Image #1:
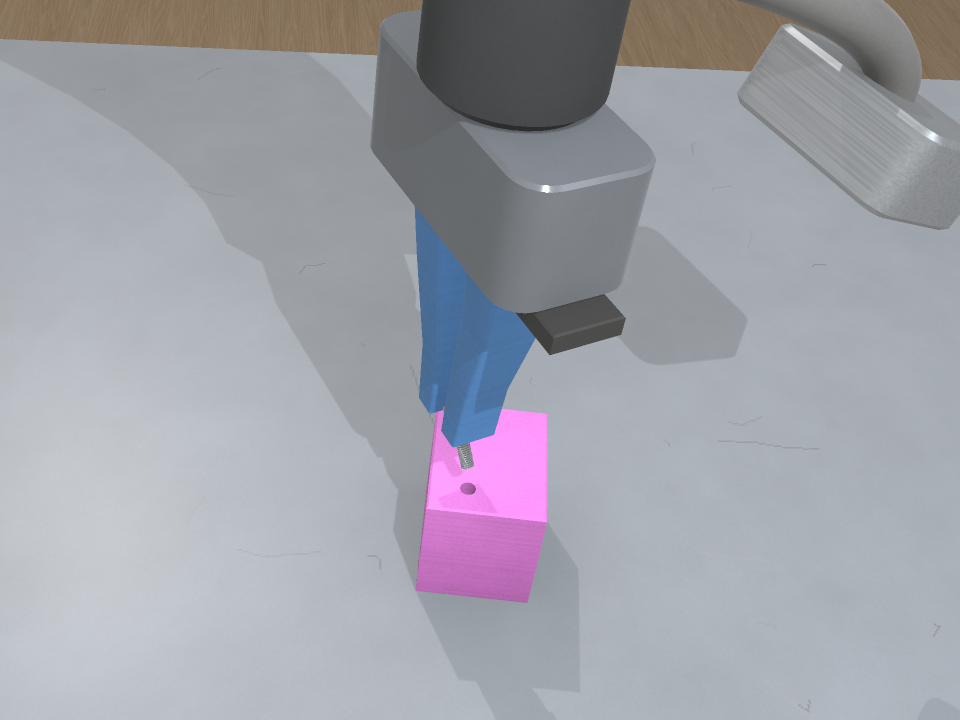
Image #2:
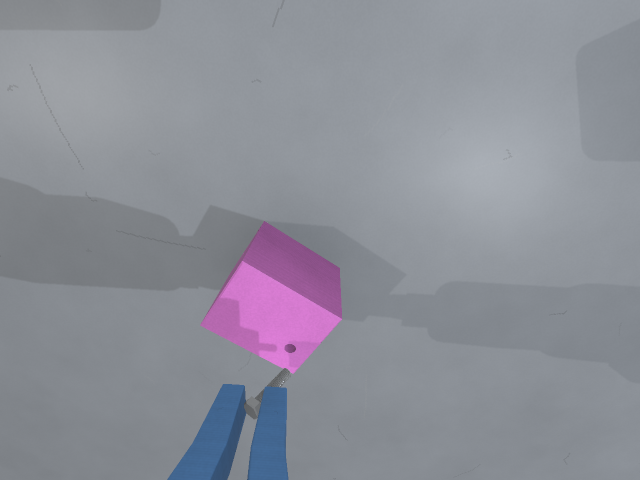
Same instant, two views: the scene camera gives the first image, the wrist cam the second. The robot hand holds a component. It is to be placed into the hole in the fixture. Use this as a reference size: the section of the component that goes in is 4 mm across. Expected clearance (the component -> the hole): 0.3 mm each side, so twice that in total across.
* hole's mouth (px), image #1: (468, 488)
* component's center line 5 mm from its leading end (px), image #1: (464, 450)
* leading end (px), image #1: (467, 466)
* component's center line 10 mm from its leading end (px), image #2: (269, 391)
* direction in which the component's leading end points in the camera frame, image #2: [0.56, -0.35, 0.75]

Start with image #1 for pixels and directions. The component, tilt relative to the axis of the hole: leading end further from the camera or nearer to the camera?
nearer

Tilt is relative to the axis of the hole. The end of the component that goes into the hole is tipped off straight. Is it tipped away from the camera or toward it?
toward
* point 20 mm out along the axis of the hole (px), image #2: (283, 390)
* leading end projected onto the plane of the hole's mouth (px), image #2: (290, 351)
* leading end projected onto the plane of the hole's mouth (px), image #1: (463, 490)

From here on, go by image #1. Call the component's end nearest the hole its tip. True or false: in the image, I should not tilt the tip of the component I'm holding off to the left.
False

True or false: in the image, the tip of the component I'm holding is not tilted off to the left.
True

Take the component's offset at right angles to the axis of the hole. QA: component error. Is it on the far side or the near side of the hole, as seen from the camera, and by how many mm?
Near side, 1.1 mm

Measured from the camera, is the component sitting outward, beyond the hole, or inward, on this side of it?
Inward
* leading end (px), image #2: (287, 372)

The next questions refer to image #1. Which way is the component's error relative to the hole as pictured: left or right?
Left
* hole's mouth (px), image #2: (290, 348)
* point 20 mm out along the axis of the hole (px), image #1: (475, 442)
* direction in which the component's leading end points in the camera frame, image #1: [0.19, 0.94, 0.28]
